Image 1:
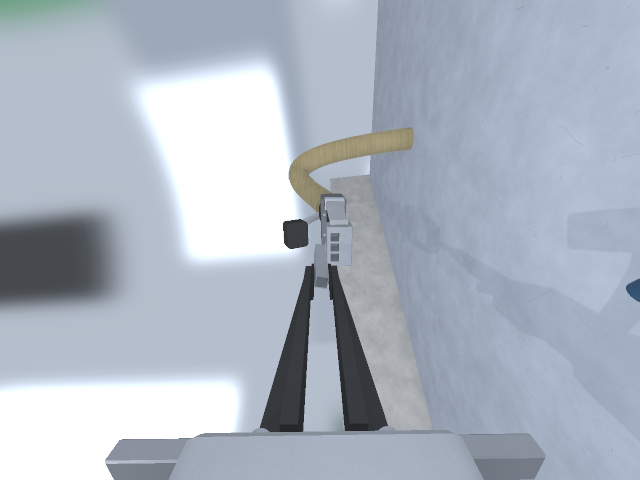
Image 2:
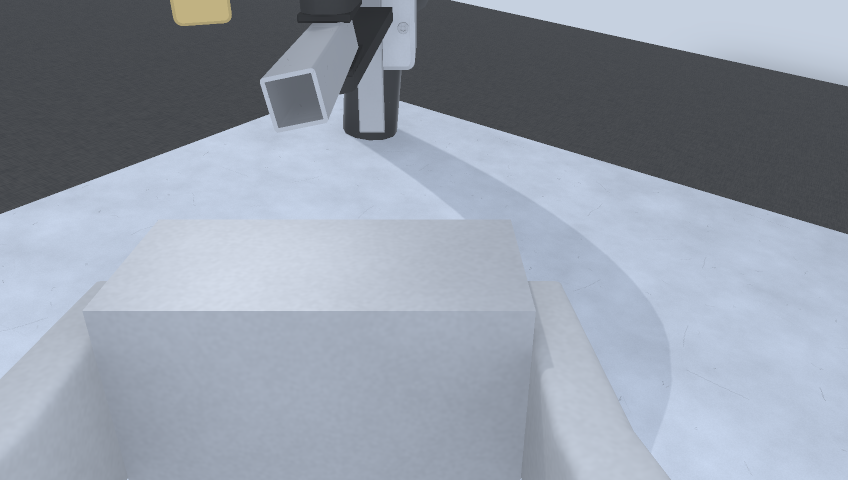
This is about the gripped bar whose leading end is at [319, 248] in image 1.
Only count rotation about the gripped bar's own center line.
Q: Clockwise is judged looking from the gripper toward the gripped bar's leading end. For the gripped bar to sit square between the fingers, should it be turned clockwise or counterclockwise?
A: counterclockwise
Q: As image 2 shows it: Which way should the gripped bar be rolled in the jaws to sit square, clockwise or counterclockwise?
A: clockwise
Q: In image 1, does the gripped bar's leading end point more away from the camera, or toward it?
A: away
